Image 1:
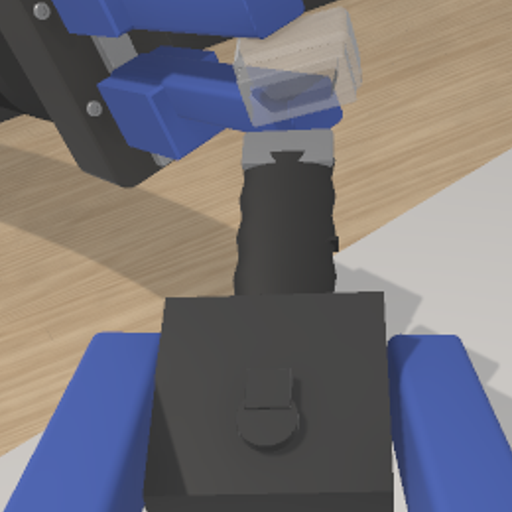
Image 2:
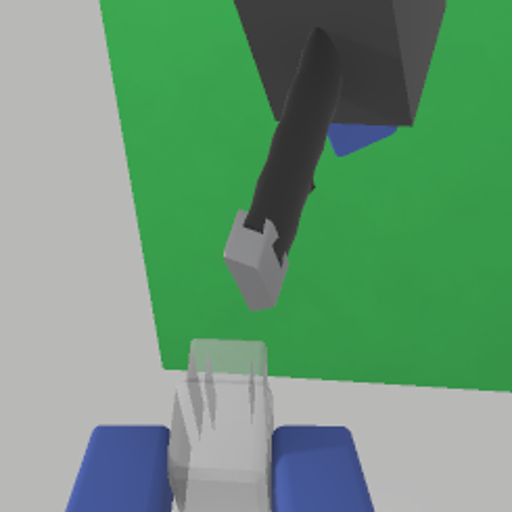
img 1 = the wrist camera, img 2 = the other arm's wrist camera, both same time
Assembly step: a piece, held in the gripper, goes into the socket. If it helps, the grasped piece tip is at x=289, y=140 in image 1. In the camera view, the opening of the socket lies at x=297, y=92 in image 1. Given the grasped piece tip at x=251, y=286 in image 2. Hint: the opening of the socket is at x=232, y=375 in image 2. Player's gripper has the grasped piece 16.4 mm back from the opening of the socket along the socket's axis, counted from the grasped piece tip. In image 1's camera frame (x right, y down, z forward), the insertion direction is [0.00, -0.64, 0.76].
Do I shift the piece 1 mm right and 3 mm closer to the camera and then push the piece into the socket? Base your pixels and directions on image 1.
Not yet. Swing the piece's rear end 13 degrees closer to the camera, pivoting on its tip. Turn it 12 degrees counterclockwise, as seen from its rear end. Then make that move, and guide it straight in.
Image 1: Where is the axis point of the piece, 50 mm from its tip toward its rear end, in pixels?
x=282, y=339
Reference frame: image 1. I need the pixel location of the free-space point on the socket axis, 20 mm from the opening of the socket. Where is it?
x=296, y=138
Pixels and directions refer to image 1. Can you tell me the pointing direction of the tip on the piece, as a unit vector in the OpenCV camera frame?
[0.01, -0.80, 0.60]
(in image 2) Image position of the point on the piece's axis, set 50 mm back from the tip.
x=324, y=68
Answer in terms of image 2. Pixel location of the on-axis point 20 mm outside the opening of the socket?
x=241, y=276
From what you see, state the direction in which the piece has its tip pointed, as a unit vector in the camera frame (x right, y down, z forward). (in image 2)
[-0.29, 0.89, -0.36]
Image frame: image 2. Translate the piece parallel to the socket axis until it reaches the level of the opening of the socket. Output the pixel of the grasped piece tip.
x=244, y=369
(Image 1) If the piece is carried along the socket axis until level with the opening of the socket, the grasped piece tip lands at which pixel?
x=290, y=102
